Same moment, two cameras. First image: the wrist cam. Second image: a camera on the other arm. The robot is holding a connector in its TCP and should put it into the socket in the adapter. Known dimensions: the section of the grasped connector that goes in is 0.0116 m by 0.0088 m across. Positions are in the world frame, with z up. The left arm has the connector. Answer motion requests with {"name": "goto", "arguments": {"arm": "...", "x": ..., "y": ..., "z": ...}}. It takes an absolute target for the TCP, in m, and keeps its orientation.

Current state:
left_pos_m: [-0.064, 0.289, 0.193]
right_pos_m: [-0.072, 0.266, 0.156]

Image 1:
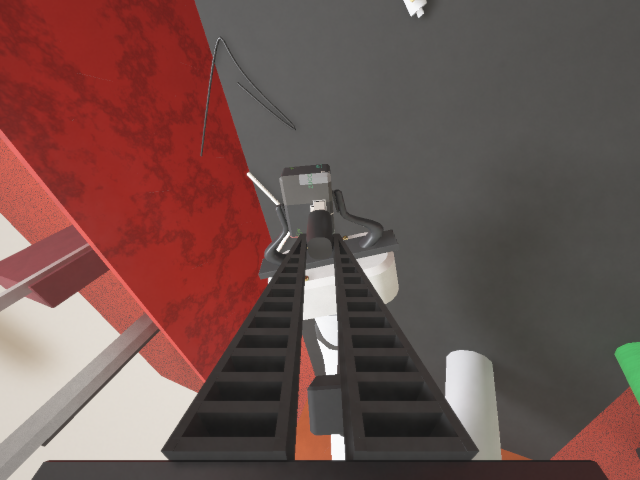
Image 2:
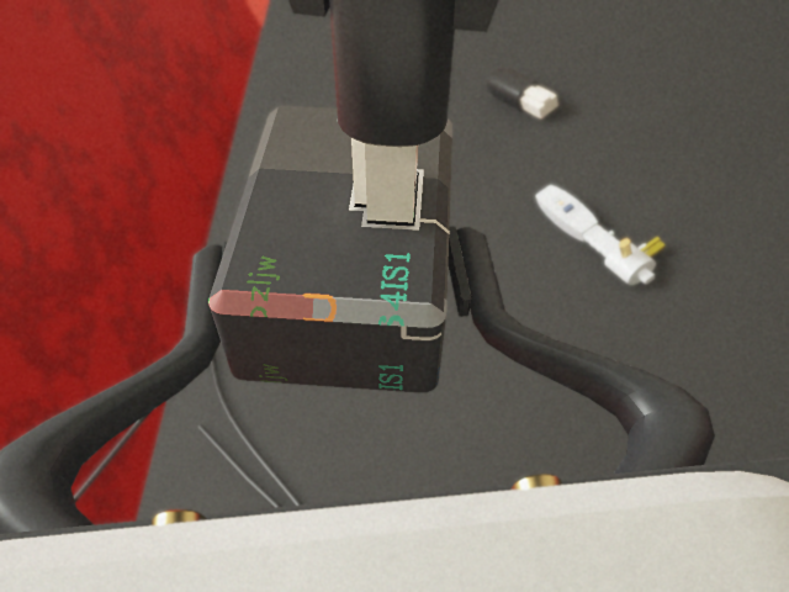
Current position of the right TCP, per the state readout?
[-0.072, 0.266, 0.156]
